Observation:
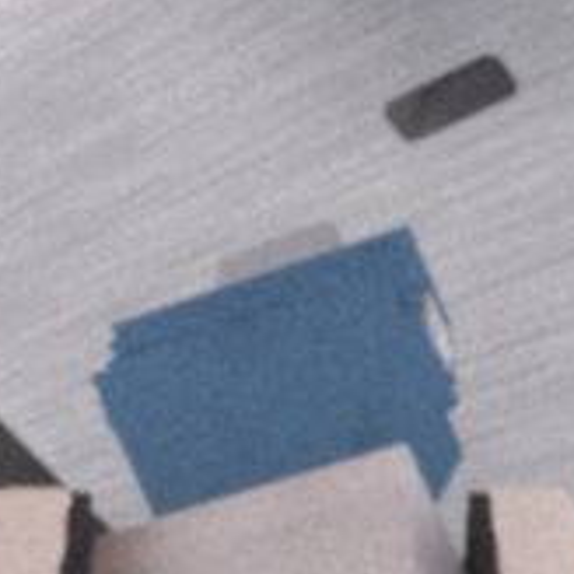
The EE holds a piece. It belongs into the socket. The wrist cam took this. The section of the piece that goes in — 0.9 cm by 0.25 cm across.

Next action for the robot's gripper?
Swing the piece's rear end 13.7 degrees left and 11.7 degrees farther from the camera, pivoting on its tip. Twist it 16.4 degrees counterclockwise, as seen from its rear end. Shift the piece 7 mm right and 9 mm closer to the camera. Then push it straight in.

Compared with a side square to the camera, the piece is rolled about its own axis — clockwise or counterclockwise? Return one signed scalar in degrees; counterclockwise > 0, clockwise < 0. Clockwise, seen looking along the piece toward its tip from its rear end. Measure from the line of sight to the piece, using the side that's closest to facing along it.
21.9

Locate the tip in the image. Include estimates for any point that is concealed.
[280, 251]

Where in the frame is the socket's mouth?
[449, 99]

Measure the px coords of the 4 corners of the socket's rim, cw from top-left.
[376, 107], [493, 49], [524, 91], [407, 146]

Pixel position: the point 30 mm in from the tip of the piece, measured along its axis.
[280, 544]

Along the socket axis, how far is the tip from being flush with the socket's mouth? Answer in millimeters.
11 mm

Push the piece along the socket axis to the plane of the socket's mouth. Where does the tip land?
[322, 155]

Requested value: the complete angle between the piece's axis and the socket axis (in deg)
17.9 degrees
